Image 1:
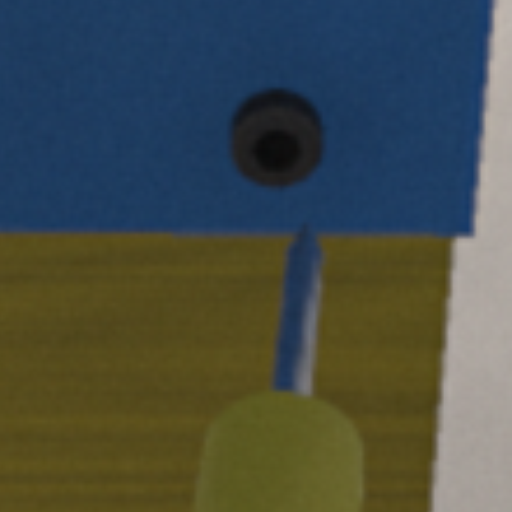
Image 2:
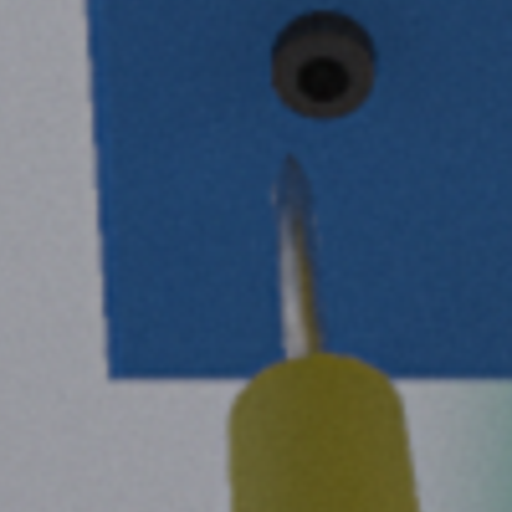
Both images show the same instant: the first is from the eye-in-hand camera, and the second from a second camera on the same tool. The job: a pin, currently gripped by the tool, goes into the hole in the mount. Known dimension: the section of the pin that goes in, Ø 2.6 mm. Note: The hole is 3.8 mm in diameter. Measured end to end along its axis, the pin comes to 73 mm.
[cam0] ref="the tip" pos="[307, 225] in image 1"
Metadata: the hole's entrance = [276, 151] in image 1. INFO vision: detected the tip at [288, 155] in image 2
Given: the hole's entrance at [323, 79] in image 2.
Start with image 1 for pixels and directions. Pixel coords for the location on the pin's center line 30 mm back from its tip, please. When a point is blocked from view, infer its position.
[278, 501]
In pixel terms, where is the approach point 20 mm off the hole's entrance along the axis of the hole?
[282, 302]
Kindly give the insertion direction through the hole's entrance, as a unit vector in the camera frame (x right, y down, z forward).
[-0.06, -0.48, 0.87]
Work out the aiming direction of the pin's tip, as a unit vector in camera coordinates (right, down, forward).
[0.03, -0.48, 0.88]
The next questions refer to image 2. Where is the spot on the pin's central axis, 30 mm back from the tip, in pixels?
[321, 476]
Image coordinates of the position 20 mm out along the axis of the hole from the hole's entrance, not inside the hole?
[317, 255]
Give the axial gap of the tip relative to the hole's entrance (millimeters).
9.8 mm
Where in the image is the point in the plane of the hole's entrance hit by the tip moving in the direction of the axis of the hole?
[293, 75]
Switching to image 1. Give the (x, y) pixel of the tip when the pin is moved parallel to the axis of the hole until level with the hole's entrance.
[303, 155]
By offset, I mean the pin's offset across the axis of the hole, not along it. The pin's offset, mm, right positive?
2.0 mm
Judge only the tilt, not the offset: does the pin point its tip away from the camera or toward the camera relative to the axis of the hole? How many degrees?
away, 0.5°
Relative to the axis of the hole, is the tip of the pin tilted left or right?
right
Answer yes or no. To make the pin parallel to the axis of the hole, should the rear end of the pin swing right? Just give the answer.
yes
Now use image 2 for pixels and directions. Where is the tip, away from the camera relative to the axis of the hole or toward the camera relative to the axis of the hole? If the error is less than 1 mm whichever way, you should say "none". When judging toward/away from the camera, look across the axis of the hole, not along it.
none
